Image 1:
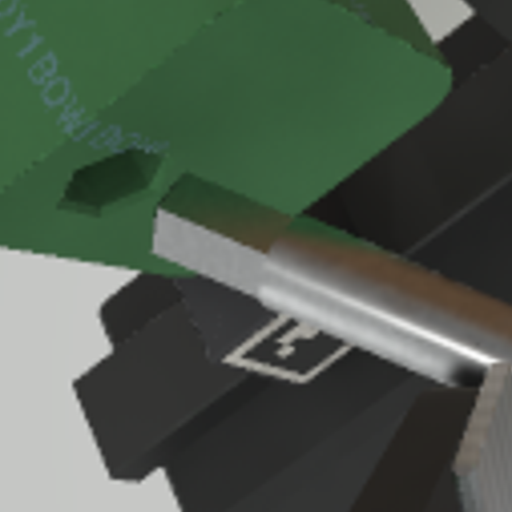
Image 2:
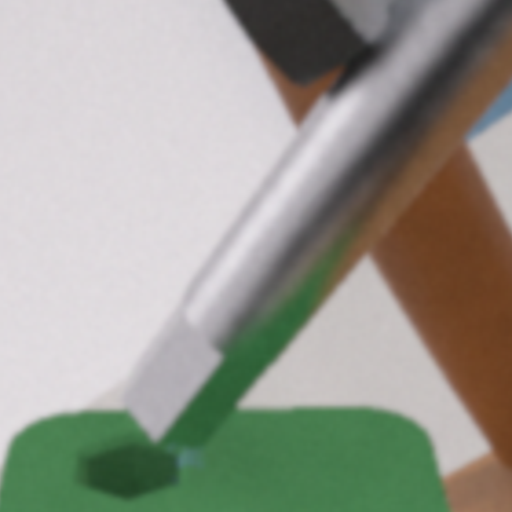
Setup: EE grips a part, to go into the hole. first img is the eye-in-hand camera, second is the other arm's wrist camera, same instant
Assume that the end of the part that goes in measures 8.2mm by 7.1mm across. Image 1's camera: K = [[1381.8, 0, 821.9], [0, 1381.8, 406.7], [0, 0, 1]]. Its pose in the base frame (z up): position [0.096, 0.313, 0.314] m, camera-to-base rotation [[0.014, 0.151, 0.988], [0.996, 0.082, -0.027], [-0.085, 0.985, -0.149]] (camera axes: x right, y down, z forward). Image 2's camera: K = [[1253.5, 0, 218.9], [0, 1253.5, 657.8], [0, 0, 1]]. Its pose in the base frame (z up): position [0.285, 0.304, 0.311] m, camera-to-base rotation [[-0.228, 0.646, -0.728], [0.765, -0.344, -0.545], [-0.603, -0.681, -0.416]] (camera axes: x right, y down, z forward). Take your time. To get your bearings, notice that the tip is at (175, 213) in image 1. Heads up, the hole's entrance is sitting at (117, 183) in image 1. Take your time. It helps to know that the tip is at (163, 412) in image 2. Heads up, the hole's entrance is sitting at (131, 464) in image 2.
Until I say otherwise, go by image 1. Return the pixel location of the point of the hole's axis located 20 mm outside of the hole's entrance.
(233, 383)

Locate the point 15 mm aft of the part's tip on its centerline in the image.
(343, 285)

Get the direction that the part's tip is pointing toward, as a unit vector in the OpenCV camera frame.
[-0.92, -0.40, 0.00]

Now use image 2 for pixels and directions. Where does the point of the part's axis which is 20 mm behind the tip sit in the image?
(314, 217)

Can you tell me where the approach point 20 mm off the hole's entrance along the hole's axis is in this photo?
(113, 215)

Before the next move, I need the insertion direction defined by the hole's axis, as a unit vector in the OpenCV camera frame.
[0.01, 0.75, 0.66]

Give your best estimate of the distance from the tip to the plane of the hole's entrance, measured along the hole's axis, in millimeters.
5.0

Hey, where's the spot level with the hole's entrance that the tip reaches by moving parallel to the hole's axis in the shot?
(166, 468)

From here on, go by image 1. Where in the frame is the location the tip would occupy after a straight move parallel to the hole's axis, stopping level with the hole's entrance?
(147, 164)

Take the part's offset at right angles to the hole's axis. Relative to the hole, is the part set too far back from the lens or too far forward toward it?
Too far forward toward the lens, 0.9 mm.

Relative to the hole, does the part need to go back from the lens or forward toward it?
Back from the lens, 0.9 mm.

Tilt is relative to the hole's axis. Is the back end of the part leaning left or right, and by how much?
Right, 34°

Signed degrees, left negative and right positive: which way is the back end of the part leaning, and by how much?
+34°

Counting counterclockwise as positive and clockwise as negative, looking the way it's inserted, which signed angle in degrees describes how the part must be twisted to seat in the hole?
8°

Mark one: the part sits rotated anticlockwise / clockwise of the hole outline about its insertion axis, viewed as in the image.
clockwise
